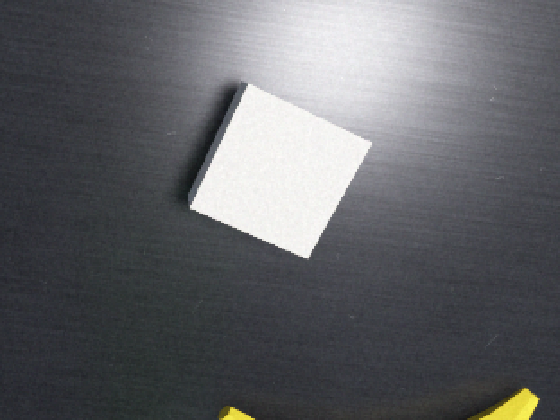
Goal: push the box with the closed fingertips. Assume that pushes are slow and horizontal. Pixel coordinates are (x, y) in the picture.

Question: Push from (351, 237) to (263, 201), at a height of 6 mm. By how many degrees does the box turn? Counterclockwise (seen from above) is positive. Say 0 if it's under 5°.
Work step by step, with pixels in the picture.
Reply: In the picture, it goes mostly left.
The center of mass is at (274, 170).
The push's line passes below the center of mass.
Pushing left, below the center of mass, turns it clockwise.
Answer: -25
